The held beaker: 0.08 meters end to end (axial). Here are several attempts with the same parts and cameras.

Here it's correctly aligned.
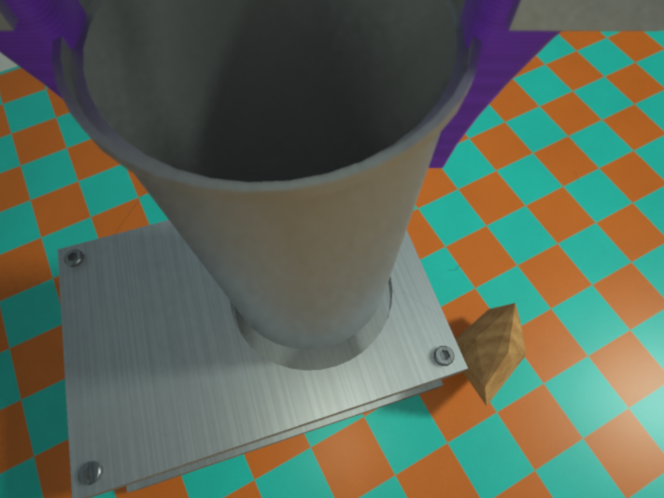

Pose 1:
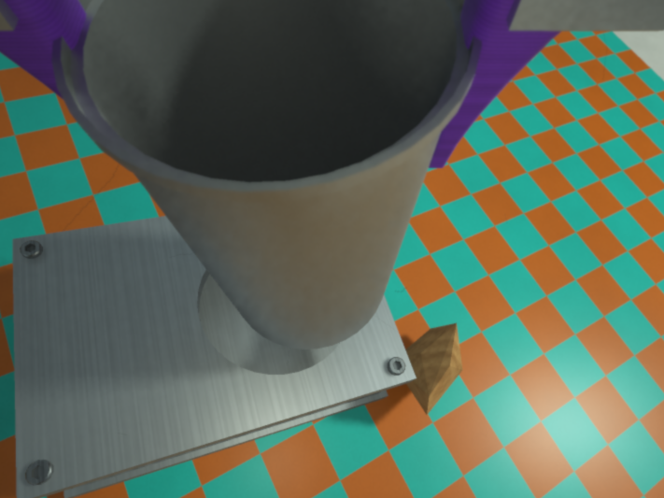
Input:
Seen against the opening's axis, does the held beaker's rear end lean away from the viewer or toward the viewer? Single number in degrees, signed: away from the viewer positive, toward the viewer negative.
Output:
-5
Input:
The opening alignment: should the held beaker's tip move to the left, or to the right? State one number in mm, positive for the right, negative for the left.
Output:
-7.8
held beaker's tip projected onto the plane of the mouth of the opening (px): [300, 302]
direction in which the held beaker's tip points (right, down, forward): [0.00, 0.41, 0.91]
